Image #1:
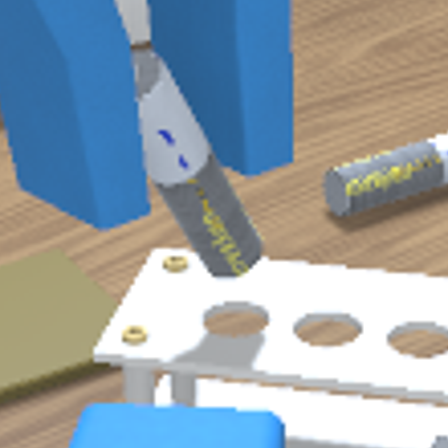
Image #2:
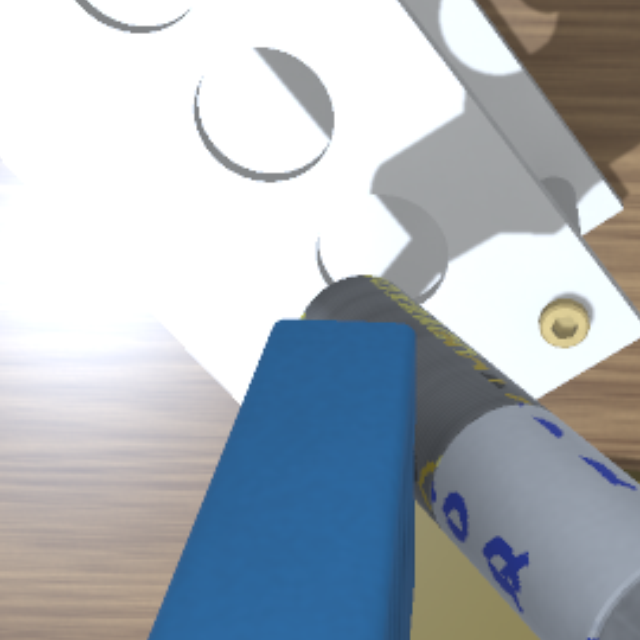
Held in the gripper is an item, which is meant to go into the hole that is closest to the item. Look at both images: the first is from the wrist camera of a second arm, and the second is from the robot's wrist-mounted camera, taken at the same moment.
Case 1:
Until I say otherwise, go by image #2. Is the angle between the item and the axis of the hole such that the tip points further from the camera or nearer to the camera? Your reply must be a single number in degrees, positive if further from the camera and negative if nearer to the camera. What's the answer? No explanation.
12
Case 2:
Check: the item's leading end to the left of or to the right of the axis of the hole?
left
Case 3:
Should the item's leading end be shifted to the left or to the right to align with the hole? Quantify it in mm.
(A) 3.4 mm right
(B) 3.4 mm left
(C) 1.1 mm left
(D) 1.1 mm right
D
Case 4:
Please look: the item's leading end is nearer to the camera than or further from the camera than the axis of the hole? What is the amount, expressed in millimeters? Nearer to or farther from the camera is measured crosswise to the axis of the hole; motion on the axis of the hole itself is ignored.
2.0 mm further
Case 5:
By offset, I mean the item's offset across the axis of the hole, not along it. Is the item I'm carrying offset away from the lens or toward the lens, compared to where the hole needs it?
It's offset away from the lens.
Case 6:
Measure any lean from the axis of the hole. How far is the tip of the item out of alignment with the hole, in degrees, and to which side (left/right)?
26 degrees, left
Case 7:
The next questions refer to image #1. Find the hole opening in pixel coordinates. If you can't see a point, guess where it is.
(235, 318)
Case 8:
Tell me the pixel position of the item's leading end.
(234, 254)
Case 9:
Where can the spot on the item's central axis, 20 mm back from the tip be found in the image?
(190, 179)
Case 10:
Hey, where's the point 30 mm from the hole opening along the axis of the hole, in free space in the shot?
(229, 154)
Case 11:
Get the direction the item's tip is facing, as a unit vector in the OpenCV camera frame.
[0.30, 0.48, 0.83]
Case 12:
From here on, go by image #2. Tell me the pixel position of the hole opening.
(382, 256)
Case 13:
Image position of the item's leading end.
(354, 334)
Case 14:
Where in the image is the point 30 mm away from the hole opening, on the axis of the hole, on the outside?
(347, 454)
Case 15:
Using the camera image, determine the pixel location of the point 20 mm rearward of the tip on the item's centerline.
(466, 441)
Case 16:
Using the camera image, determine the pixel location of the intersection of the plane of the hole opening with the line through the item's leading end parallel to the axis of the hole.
(366, 273)
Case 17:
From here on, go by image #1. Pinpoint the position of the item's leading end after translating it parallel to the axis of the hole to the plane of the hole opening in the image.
(236, 311)
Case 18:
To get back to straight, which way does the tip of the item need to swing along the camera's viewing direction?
Toward the camera
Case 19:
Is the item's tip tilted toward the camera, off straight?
No.
